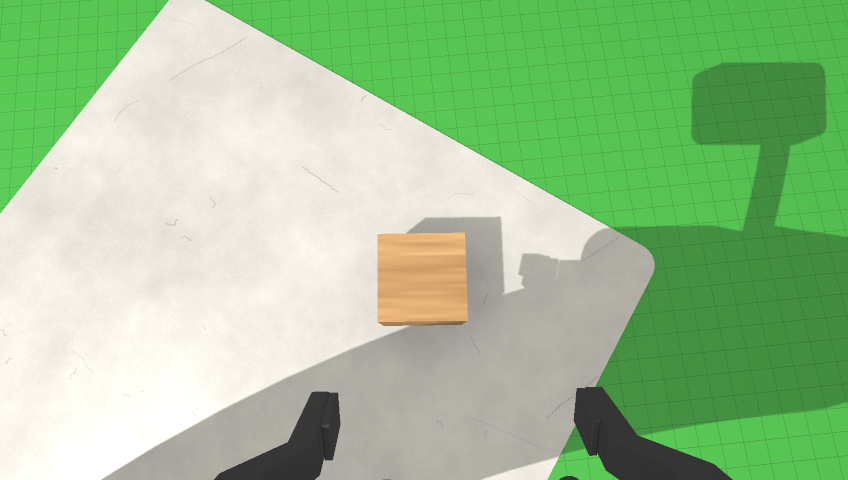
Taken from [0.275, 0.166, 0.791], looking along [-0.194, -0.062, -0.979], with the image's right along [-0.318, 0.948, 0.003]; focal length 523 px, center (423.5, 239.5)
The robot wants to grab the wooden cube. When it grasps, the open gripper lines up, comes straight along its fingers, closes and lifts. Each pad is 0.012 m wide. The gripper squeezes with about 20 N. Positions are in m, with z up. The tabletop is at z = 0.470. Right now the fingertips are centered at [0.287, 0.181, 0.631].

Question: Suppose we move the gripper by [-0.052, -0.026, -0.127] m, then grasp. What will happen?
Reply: It's held firmly, and lifts cleanly.
